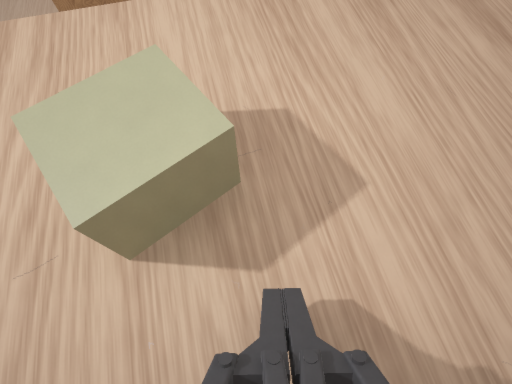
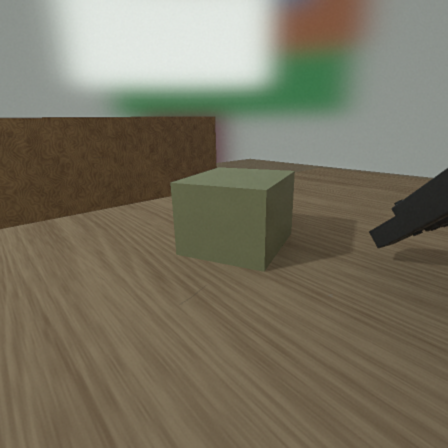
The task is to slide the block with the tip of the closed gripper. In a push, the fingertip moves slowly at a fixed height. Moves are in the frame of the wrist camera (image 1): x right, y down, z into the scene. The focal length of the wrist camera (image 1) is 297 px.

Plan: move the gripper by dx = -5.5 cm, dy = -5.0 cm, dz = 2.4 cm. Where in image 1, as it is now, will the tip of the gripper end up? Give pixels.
(170, 186)

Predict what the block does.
It slides along with almost no turn.

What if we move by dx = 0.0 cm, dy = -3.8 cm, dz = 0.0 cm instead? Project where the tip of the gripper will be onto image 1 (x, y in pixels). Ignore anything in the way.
(281, 212)
